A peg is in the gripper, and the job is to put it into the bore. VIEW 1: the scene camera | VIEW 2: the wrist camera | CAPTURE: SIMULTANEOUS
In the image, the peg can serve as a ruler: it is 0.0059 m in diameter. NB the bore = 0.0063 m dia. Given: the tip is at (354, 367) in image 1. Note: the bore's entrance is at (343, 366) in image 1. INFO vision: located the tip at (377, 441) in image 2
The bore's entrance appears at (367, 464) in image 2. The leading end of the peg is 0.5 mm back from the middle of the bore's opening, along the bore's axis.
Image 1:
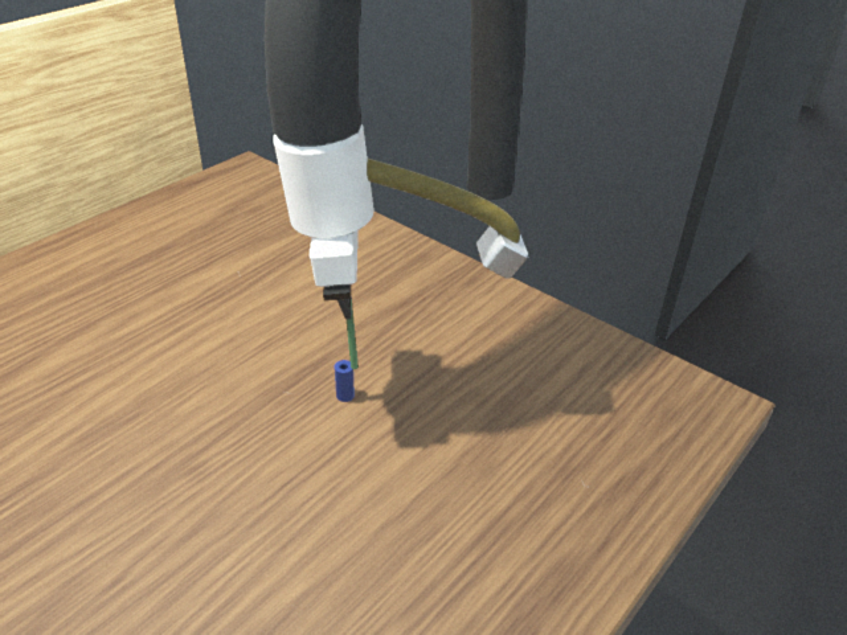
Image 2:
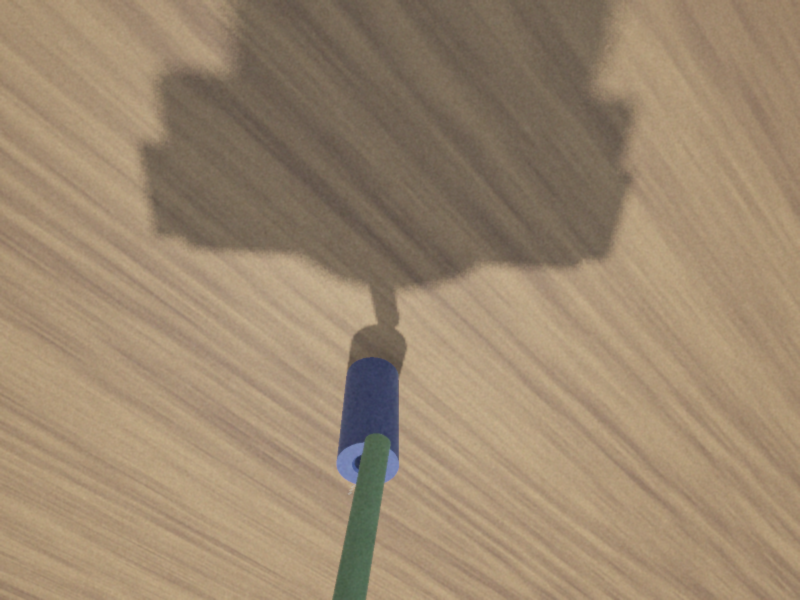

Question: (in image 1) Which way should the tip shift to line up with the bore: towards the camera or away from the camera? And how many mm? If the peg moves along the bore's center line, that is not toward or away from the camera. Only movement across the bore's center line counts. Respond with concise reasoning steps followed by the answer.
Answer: Image 1: tip at (354, 367), bore at (343, 366)
Image 2: tip at (377, 441), bore at (367, 464)
Let g be the gap along the axis, d the offset away from image 1's camera, and s the offset to the right in image 1
s ≈ 8.3 mm
In image 1 it looks -1.4 mm out along the axis: 0.74 g + 0.67 d - 0.01 s = -1.4
In image 2 it looks 2.0 mm across the axis (right is positive): -1.0 d - 0.06 s = 2.0
Solving: g = 0.5 mm, d = -2.5 mm
Answer: 2.5 mm away
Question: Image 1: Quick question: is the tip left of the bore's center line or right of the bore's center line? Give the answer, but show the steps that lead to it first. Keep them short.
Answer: Tip at (354, 367), bore at (343, 366)
Gap along the axis ≈ 0.5 mm
Pushed straight in, it lands at (354, 367)
Its miss has a component of 10.8 px right
Scale that way ≈ 1.31 px/mm
Offset = 10.8 / 1.31 = 8.2 mm
Answer: Right
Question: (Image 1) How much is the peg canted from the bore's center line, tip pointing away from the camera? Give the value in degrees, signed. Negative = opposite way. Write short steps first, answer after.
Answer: If it were straight, the peg would be seen about 48° from end-on
It's seen about 54° from end-on
Its rear end leans 54 - 48 = 6° away from the camera, so its tip points towards the camera
Answer: -6
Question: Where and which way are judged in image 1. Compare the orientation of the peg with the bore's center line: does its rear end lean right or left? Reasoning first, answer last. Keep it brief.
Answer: Tip at (354, 367)
30 mm back along its center line: (351, 334)
If it were straight, that would be at (353, 337)
The difference has a component of 1.9 px left
At about 1.35 px/mm, that's 1.9 / 1.35 = 1.4 mm
Its rear end leans asin(1.4 / 30) = 3° that way, so its tip points right
Answer: Left
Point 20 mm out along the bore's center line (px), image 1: (342, 346)
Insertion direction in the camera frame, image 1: [-0.02, 0.78, 0.62]
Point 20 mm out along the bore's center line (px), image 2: (363, 540)
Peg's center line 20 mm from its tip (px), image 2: (363, 518)
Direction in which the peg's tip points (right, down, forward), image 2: [0.11, -0.57, 0.81]
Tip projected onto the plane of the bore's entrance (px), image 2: (378, 439)
